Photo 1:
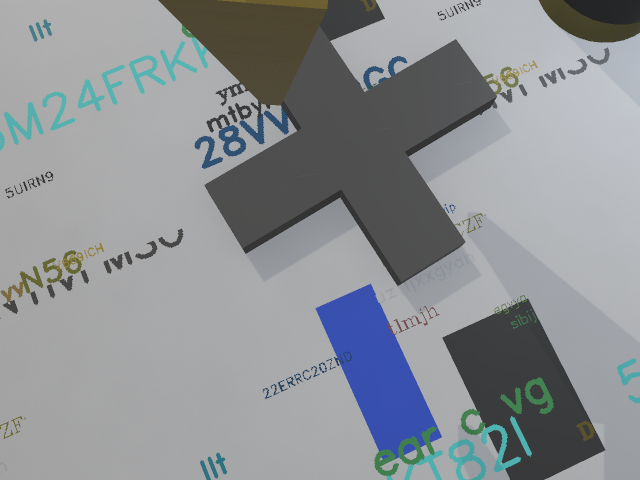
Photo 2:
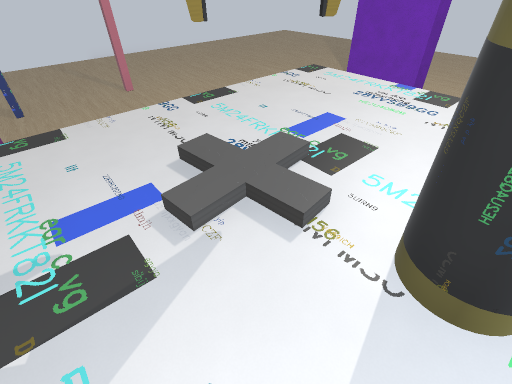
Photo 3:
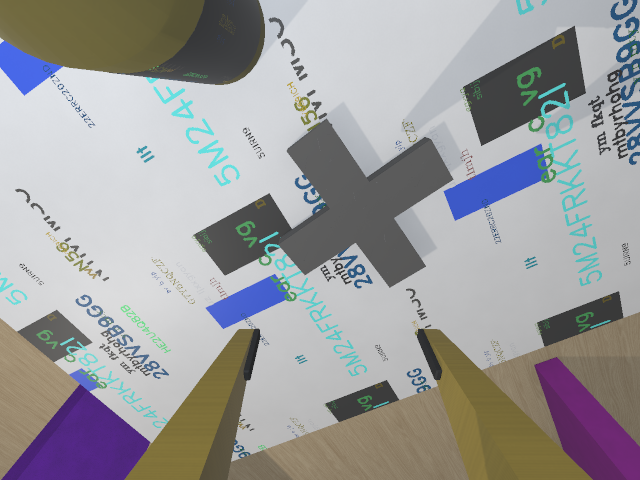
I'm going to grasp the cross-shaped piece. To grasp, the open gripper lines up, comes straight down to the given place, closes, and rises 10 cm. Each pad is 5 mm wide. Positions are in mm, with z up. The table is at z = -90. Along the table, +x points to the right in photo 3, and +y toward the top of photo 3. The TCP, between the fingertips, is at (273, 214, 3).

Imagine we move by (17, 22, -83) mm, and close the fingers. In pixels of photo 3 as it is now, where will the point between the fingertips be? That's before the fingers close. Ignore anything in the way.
(357, 216)

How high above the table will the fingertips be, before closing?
10 mm

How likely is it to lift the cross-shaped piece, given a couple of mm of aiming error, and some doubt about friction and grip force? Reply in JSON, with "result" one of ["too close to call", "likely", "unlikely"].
{"result": "too close to call"}
